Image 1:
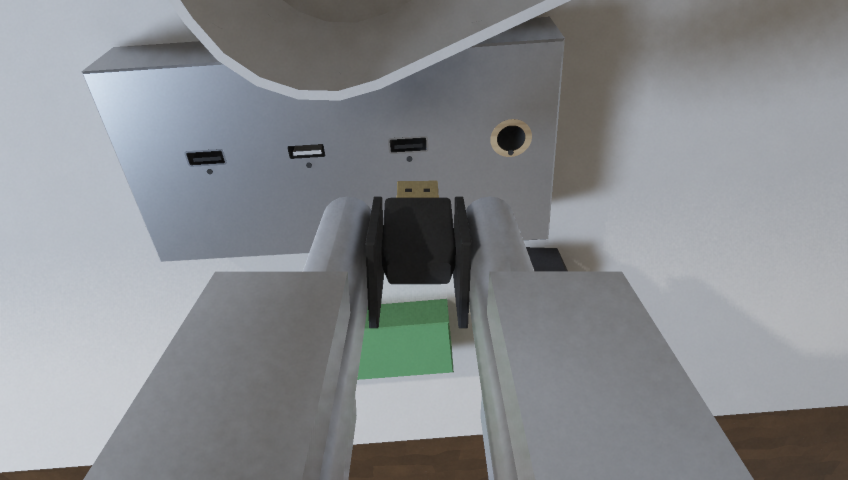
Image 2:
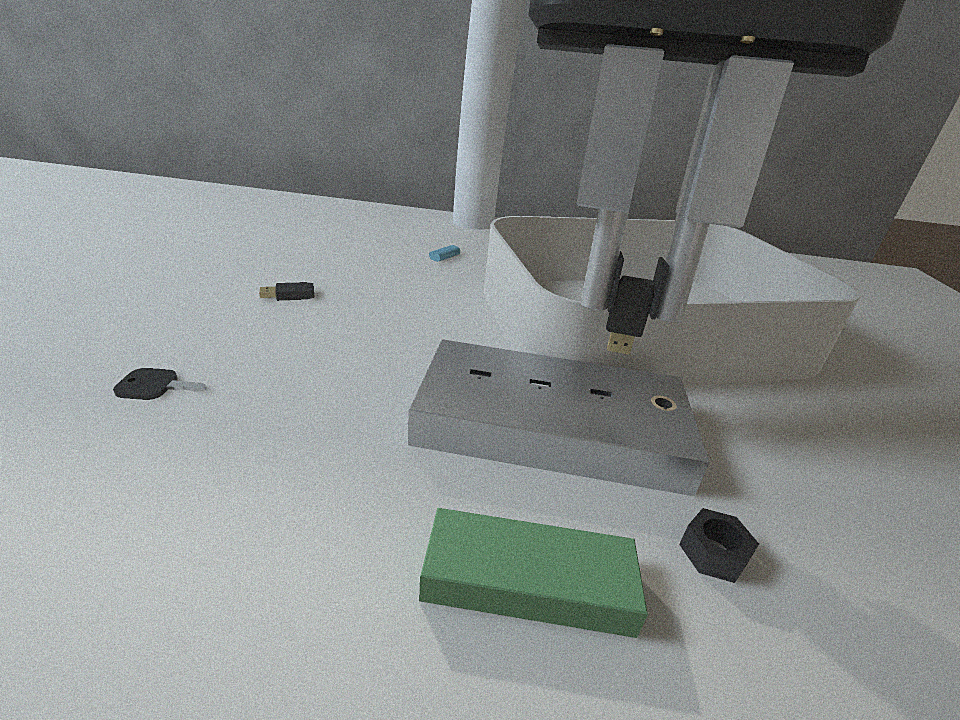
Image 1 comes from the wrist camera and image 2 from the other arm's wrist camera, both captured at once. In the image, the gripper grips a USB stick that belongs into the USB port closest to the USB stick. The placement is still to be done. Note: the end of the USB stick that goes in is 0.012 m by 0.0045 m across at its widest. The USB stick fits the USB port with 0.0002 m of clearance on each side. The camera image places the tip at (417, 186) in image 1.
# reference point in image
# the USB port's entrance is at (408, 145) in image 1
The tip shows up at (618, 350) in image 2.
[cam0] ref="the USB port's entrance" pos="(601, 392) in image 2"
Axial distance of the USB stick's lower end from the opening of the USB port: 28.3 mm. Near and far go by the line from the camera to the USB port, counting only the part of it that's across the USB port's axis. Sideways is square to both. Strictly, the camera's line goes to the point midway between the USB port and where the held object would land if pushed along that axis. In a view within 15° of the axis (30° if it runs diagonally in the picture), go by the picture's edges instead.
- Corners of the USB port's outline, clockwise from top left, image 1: (389, 139), (426, 137), (426, 150), (390, 152)
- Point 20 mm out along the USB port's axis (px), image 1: (408, 174)
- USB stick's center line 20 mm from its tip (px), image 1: (418, 224)
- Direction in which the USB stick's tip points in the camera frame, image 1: [-0.01, -0.59, 0.81]
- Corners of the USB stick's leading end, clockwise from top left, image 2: (606, 346), (629, 350), (629, 355), (606, 350)
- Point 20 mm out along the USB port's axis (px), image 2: (609, 363)
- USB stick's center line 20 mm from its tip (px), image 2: (627, 317)
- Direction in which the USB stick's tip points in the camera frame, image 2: [-0.09, 0.84, 0.53]
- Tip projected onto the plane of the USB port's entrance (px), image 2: (606, 393)
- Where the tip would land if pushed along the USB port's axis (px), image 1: (416, 143)

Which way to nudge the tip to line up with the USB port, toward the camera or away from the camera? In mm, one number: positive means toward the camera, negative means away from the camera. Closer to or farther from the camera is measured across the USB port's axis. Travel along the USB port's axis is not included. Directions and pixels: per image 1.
-0.4
